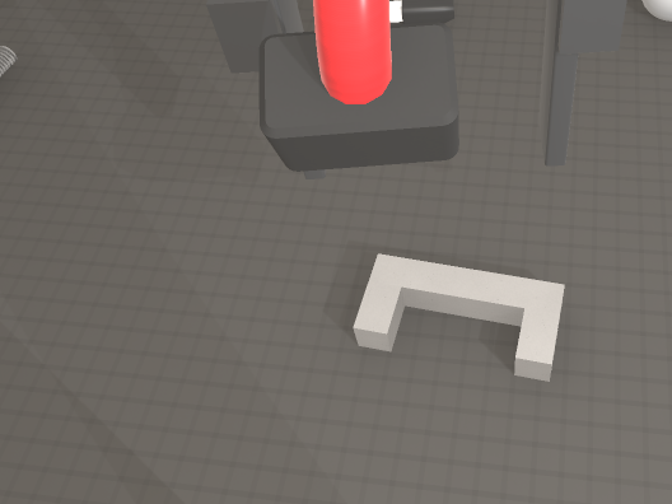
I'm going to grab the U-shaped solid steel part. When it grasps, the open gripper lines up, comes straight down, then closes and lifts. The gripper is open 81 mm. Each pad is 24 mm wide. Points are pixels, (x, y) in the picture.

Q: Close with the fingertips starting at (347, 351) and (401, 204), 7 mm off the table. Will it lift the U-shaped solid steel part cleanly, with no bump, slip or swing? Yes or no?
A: Yes
